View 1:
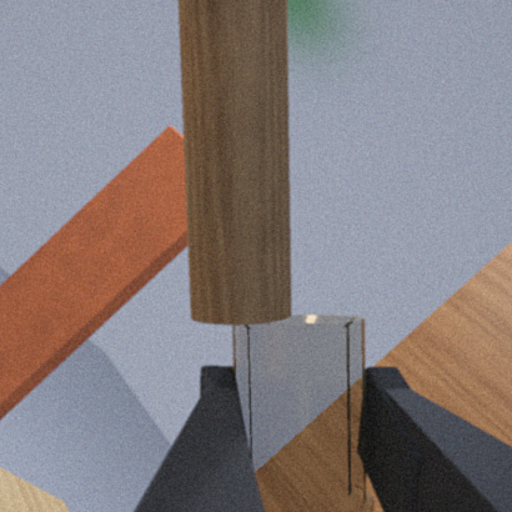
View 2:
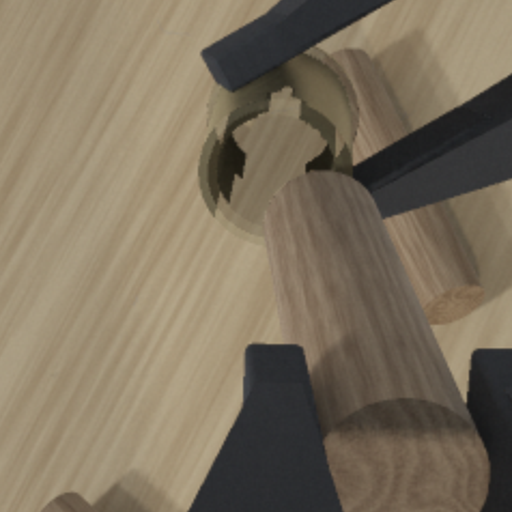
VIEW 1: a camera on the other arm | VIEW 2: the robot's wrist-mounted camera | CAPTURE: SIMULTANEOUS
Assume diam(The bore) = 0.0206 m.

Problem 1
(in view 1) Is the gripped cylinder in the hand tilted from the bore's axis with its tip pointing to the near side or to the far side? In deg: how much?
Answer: 6.3° to the far side
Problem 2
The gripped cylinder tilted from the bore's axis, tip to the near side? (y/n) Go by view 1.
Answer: no
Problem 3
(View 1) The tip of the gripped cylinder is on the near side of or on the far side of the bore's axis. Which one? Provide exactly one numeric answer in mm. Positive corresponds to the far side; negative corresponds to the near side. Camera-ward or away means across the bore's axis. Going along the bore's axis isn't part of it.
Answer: -4
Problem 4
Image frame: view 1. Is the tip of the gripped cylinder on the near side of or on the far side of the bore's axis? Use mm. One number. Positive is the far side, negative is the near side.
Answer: -4
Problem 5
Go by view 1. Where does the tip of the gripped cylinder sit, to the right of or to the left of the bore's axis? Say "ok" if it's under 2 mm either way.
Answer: left
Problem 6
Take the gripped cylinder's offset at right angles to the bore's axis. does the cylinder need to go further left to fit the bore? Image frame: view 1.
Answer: no
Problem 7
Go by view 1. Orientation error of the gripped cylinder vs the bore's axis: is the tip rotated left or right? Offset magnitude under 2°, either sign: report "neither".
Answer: neither
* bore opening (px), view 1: (297, 319)
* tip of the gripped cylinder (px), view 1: (240, 315)
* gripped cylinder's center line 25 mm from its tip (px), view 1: (237, 189)
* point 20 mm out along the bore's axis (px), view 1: (295, 220)
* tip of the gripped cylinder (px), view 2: (321, 227)
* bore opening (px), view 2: (275, 174)
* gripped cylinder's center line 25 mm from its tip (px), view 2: (336, 273)
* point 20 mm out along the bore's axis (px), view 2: (270, 212)
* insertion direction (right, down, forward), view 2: [0.09, -0.39, 0.92]
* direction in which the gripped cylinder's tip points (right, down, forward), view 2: [-0.01, -0.35, 0.94]
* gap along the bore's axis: 1 mm
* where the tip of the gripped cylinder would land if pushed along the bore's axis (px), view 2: (321, 224)
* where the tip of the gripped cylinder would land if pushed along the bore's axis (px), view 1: (241, 322)
